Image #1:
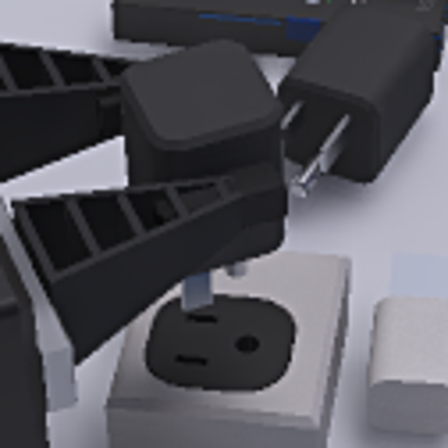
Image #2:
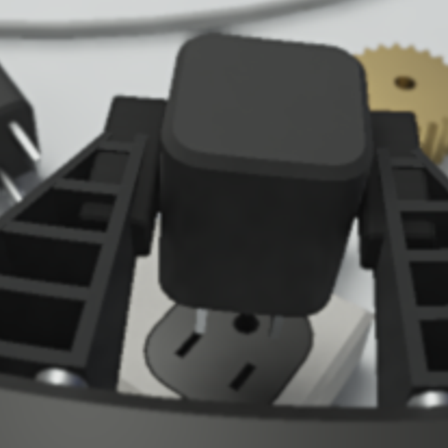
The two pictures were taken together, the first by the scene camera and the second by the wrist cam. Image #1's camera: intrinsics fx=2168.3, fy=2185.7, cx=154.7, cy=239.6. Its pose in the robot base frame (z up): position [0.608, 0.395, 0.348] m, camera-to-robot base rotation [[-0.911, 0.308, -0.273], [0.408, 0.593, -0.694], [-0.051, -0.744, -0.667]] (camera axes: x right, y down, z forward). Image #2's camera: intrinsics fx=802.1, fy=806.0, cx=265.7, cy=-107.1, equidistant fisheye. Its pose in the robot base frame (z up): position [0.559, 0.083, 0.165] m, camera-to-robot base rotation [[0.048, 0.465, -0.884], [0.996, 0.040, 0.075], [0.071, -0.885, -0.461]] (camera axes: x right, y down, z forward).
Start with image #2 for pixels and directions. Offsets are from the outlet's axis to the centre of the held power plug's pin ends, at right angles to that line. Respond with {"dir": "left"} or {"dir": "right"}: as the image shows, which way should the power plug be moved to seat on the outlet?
{"dir": "left"}
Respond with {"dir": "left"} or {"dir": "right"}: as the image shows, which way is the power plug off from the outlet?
{"dir": "right"}
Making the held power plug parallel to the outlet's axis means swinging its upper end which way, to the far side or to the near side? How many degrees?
far side, 1°
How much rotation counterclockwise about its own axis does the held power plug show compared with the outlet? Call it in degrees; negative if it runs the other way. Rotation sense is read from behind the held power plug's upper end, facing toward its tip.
30
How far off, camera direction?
2.1 mm too close to the camera.
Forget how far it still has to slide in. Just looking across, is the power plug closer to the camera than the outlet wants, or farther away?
closer
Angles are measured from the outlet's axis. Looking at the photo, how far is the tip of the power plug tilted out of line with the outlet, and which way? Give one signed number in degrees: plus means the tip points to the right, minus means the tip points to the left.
-2°
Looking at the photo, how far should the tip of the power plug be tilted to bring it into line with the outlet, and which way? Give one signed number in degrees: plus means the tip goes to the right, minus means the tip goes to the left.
2°
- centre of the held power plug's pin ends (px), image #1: (210, 279)
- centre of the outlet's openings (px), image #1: (220, 341)
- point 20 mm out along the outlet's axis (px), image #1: (217, 272)
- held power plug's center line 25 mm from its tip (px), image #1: (205, 190)
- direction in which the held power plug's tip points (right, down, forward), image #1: [0.06, 0.72, 0.70]
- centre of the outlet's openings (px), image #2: (229, 343)
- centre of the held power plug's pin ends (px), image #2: (239, 298)
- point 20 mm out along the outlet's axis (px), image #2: (234, 288)
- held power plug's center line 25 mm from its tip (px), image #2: (252, 214)
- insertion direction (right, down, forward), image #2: [-0.07, 0.88, 0.46]
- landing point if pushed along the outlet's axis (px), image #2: (234, 352)
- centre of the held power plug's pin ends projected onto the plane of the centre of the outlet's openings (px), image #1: (213, 347)
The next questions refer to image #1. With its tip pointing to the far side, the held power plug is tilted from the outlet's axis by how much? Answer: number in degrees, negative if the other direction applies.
2
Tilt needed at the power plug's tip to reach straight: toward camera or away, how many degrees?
Toward, 2°
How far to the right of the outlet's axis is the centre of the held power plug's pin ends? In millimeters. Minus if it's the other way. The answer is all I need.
-1.6
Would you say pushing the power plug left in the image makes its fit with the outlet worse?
Yes
